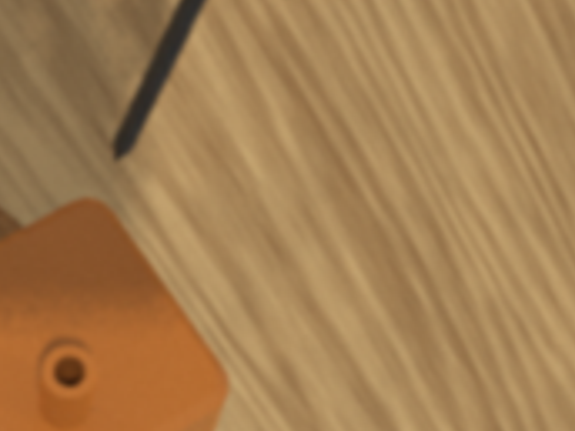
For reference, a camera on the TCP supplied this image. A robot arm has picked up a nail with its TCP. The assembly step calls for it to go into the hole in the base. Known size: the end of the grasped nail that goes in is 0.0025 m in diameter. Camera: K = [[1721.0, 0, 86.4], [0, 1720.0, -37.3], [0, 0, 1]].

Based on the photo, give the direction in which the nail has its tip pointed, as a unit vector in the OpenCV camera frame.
[-0.21, 0.55, 0.81]
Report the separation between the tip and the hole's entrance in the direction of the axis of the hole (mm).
50.3
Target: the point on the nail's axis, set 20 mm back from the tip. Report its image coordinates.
[159, 69]
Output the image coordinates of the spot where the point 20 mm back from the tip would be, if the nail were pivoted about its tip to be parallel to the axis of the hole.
[130, 65]
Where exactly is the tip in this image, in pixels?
[115, 159]
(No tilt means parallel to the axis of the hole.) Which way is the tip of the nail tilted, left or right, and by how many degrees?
Left, 8.5 degrees
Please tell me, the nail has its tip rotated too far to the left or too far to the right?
Too far to the left.
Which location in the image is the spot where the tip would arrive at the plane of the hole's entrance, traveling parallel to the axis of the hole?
[87, 337]
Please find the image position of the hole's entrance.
[69, 371]
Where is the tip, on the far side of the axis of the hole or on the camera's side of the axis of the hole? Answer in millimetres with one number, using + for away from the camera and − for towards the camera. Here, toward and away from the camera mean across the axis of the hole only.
5.1
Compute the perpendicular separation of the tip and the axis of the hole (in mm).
5.4
